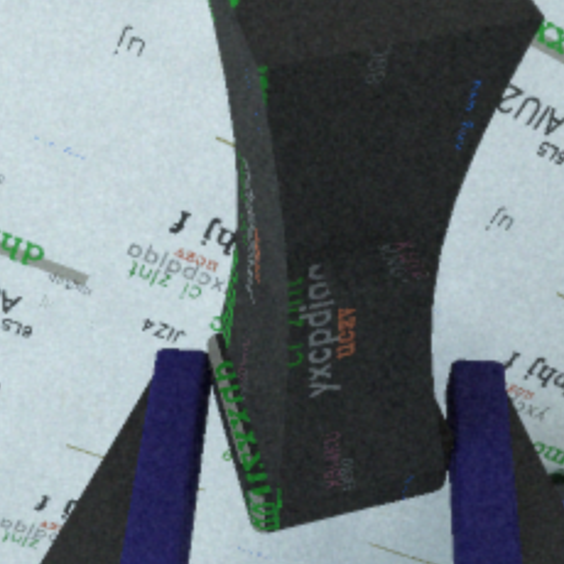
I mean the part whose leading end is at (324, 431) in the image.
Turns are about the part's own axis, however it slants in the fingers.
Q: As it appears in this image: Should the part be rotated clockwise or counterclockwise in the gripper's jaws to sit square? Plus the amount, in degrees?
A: Clockwise, 18.6°
